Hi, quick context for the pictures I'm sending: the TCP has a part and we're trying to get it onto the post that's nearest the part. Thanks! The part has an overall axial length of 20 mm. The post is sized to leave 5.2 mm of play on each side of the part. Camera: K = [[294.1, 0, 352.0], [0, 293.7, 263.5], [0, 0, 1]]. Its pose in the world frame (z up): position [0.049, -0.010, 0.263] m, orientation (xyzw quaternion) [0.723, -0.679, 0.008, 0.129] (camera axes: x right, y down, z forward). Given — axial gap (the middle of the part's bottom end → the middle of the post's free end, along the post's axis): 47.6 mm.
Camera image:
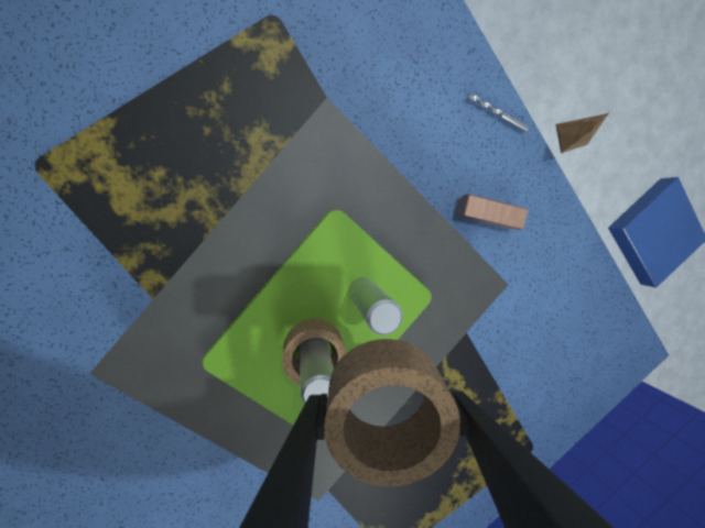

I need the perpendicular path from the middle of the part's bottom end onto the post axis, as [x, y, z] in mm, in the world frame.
[11.1, -14.1, 0.0]
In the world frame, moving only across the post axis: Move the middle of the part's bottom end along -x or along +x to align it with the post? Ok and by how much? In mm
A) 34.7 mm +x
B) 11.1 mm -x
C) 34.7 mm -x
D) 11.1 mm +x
D
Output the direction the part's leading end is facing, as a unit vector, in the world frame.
[0.03, -0.17, -0.99]
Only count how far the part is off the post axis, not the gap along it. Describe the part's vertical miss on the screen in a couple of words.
Too far down
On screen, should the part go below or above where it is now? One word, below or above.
above
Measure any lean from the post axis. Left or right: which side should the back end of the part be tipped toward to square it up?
Right
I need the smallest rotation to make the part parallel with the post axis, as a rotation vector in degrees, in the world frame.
[10, 2, 0]
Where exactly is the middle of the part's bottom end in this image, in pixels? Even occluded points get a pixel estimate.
(384, 390)
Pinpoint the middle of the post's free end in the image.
(385, 318)
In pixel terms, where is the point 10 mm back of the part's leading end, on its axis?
(388, 408)
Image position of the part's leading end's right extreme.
(440, 390)
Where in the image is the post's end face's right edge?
(400, 317)
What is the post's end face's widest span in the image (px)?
31
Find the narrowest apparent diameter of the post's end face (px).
28
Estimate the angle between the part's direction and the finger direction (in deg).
0
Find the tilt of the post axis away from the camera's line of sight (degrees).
27
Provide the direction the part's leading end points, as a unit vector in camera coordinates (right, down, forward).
[-0.02, -0.19, 0.98]
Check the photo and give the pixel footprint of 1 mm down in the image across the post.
1.8
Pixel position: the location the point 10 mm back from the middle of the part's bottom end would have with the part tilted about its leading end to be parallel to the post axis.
(393, 407)
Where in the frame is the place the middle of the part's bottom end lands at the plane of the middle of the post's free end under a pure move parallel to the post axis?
(358, 338)
